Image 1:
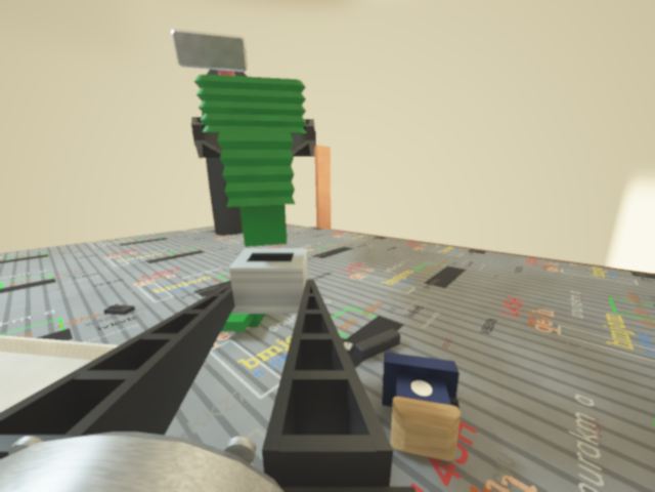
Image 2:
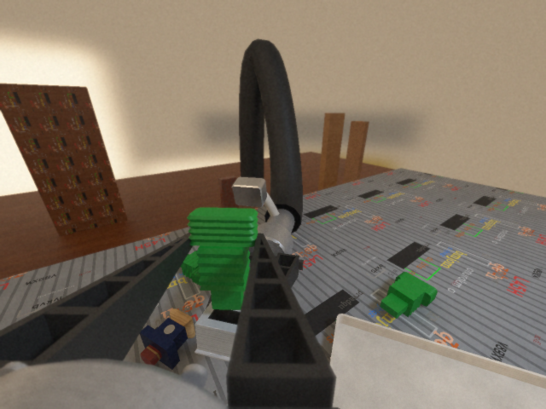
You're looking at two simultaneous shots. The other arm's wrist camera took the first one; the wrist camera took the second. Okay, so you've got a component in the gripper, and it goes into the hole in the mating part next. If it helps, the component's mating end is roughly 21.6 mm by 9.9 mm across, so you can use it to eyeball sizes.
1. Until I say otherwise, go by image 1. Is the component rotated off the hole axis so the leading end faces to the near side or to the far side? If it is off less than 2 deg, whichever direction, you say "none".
none

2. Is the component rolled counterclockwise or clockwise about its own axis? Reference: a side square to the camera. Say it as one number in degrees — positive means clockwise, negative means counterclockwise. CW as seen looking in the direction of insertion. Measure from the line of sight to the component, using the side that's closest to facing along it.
2.1

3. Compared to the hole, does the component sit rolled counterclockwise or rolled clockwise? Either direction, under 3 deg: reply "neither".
Counterclockwise

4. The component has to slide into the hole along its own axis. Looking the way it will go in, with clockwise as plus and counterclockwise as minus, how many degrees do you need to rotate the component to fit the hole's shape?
+11.9°
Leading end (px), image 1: (266, 242)
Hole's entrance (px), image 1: (271, 257)
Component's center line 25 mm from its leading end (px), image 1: (262, 195)
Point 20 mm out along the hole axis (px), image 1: (268, 221)
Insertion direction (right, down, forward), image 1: [0.00, 0.93, 0.37]
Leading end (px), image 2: (228, 305)
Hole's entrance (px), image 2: (226, 315)
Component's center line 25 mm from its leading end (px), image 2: (226, 276)
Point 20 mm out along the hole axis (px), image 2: (225, 293)
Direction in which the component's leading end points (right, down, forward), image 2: [-0.01, 0.96, 0.27]
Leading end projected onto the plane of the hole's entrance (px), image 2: (228, 314)
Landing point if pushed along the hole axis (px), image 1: (267, 257)
